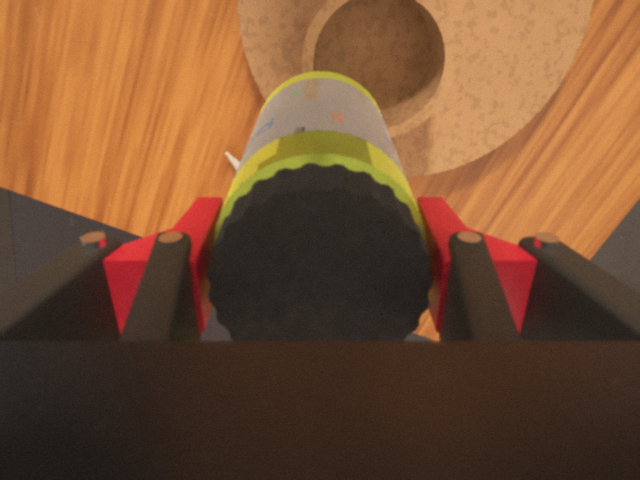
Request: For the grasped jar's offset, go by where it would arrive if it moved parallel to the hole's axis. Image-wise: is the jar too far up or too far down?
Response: Too far down

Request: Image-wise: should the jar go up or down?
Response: Up

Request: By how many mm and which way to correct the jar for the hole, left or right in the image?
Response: 24.9 mm right

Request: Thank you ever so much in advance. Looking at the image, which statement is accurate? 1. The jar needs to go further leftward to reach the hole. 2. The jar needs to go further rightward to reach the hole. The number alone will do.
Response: 2

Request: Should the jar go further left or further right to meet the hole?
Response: right
